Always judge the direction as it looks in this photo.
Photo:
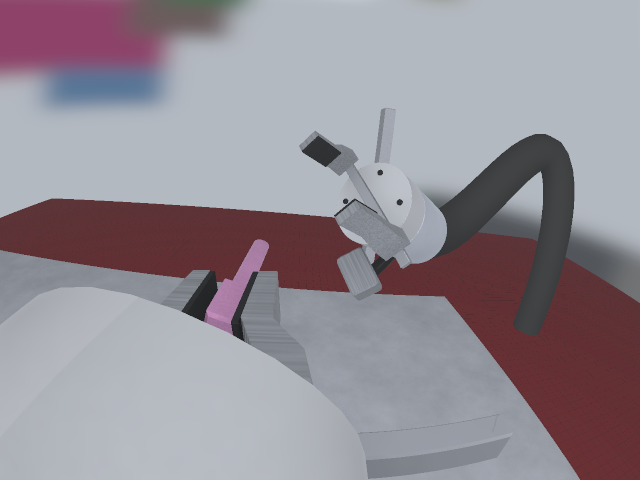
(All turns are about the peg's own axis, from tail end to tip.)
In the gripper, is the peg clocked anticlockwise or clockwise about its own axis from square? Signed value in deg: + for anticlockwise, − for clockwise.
-20
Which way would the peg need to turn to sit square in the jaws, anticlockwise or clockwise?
anticlockwise
